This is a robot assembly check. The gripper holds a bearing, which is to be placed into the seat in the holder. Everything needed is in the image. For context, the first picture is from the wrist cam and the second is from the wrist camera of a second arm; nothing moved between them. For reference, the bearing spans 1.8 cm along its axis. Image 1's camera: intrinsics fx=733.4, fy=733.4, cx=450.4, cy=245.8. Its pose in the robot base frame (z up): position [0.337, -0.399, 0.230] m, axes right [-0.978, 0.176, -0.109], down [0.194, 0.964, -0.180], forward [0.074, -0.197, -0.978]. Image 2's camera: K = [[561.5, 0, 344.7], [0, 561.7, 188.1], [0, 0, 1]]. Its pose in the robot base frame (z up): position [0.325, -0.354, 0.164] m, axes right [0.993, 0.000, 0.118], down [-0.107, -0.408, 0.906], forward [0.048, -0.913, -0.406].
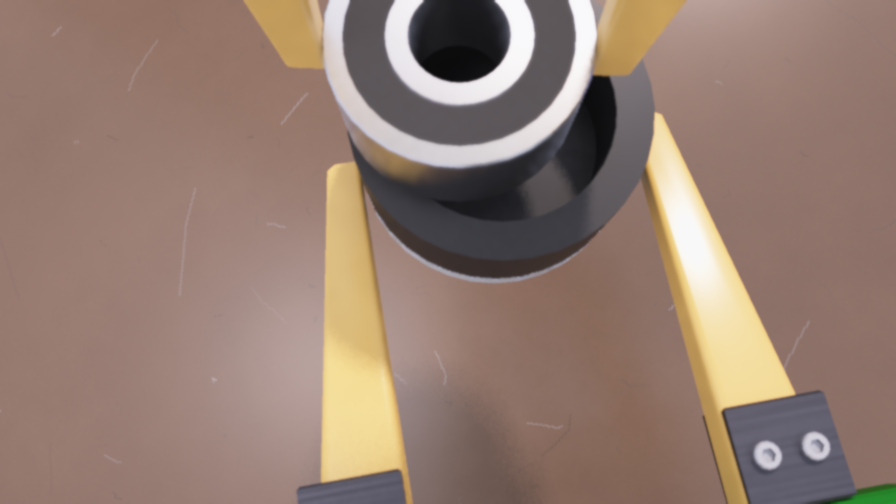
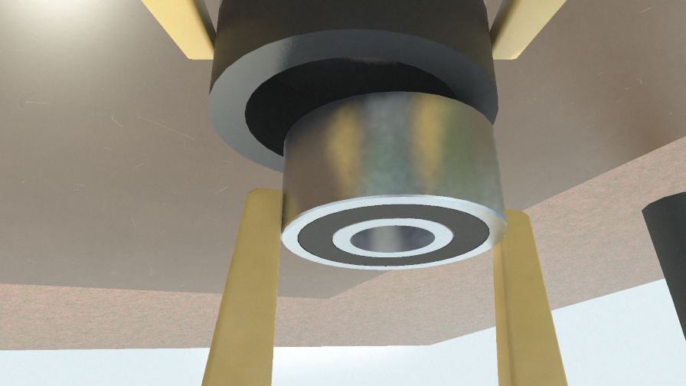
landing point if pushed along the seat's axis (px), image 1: (458, 96)
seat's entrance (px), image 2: (352, 123)
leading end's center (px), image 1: (458, 86)
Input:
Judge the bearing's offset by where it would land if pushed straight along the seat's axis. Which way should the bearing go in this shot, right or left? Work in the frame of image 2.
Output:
It should go left.
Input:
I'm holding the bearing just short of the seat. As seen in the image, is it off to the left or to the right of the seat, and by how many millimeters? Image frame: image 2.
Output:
To the right, 6.6 mm
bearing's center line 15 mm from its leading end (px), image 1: (459, 44)
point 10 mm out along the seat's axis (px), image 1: (505, 83)
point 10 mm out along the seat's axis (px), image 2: (353, 171)
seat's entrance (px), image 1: (500, 108)
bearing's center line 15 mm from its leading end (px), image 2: (391, 224)
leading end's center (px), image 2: (388, 149)
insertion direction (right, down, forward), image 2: [0.00, -0.91, 0.41]
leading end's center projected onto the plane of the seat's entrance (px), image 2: (387, 132)
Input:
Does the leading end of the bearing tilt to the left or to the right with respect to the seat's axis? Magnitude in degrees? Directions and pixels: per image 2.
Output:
left, 0.5°
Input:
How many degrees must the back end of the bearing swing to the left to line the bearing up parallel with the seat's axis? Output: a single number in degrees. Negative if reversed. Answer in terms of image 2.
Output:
0.5
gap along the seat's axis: 3.8 mm
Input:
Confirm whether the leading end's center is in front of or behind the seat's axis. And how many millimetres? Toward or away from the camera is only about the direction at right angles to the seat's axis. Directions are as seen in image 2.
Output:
behind, 3.8 mm
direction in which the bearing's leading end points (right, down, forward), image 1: [0.00, 0.20, 0.98]
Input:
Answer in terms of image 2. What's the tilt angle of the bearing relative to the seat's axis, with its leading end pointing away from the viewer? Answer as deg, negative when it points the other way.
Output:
-0.1
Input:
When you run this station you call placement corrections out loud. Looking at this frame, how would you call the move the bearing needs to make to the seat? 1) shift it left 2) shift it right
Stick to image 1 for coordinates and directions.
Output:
2
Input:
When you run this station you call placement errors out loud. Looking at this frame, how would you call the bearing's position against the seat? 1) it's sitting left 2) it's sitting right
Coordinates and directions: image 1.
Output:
1
